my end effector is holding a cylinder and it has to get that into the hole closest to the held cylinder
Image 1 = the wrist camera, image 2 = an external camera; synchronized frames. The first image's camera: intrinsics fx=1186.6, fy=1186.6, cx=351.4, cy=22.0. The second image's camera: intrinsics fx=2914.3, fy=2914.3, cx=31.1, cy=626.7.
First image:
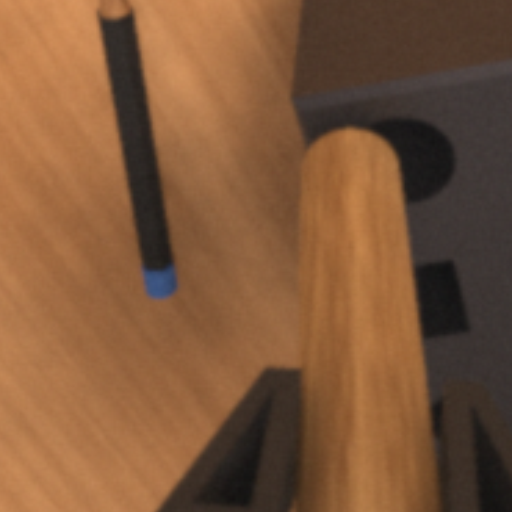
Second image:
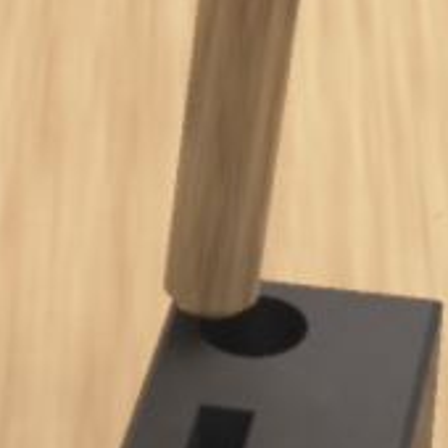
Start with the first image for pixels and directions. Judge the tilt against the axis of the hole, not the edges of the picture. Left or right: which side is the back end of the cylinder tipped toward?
Right
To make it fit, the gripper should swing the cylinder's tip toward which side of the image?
Right
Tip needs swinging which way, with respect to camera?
Toward the camera.
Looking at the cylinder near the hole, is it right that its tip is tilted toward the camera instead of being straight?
No
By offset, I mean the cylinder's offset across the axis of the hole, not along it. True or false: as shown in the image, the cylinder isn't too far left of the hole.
False
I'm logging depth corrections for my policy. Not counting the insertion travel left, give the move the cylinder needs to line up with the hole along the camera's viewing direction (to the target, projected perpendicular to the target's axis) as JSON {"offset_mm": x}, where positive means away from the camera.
{"offset_mm": 0.9}
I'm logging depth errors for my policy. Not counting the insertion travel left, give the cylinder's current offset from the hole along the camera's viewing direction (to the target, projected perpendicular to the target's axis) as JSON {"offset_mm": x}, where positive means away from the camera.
{"offset_mm": -0.9}
